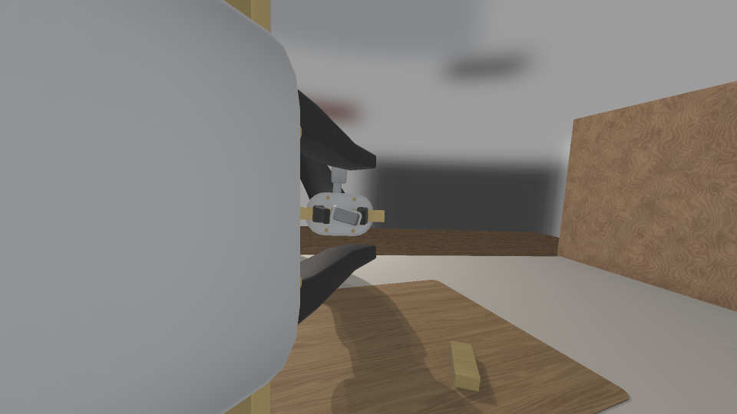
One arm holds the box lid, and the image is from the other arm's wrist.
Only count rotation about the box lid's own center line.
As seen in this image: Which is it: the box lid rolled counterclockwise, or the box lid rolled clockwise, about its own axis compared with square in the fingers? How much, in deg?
Clockwise, 15°
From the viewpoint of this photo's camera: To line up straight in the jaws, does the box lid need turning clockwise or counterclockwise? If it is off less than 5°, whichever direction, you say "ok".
Counterclockwise
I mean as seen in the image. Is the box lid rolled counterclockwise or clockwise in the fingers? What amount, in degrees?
Clockwise, 15°
